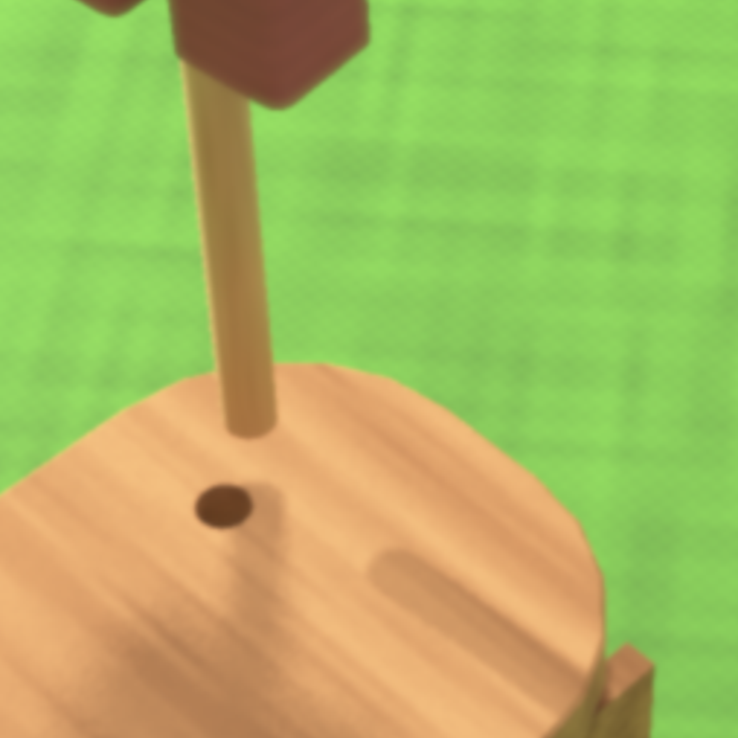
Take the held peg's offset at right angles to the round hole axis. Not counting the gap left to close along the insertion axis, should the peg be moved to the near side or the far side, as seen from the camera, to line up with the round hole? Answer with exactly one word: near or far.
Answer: near
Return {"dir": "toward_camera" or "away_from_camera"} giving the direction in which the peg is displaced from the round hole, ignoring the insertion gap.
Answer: {"dir": "away_from_camera"}
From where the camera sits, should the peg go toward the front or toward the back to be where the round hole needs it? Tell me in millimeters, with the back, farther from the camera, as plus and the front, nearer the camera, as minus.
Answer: -3 mm
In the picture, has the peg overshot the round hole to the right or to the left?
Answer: It has overshot to the right.
